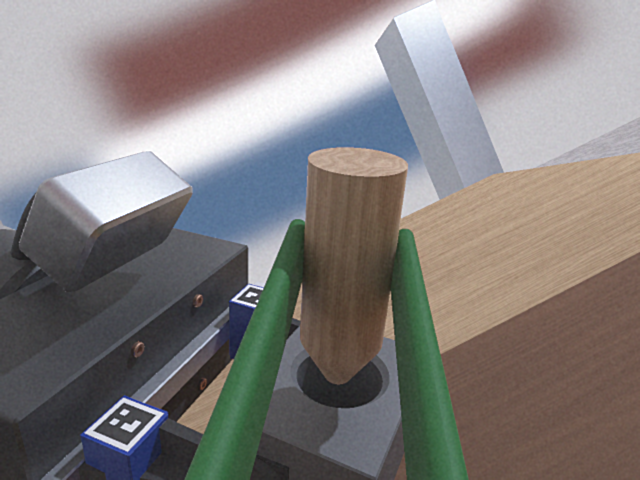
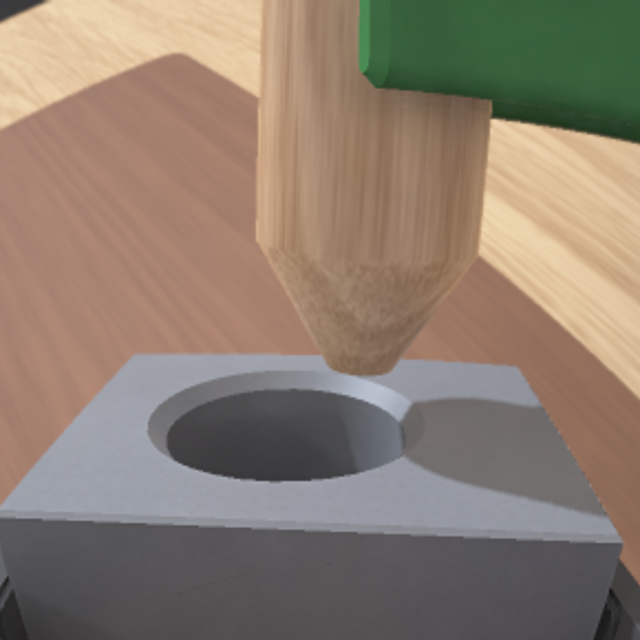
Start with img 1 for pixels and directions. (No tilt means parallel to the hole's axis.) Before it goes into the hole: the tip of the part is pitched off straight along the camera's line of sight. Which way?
Away from the lens
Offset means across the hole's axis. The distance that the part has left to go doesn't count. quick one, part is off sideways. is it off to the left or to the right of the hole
to the left
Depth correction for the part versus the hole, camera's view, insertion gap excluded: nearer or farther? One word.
farther
